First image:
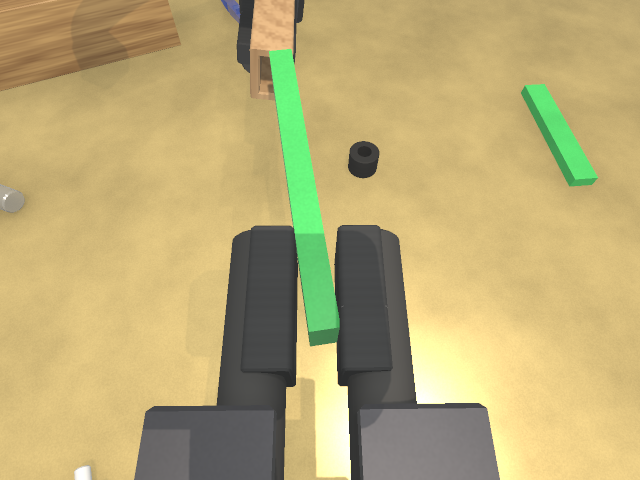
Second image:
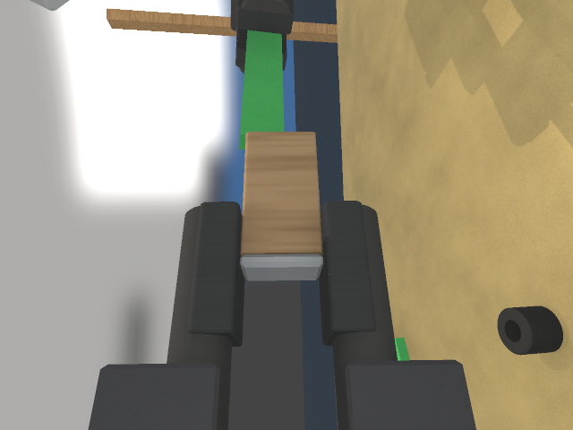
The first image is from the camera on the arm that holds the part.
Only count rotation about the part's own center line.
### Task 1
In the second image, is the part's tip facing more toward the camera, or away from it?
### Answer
toward
